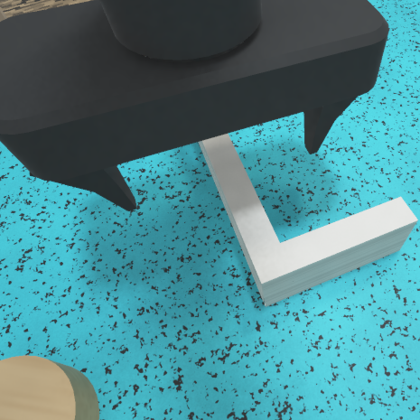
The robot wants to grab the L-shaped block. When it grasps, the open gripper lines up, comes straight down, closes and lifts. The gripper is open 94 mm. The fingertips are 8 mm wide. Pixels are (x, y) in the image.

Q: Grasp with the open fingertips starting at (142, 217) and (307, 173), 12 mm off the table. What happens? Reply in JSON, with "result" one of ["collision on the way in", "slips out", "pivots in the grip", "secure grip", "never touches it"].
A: {"result": "secure grip"}
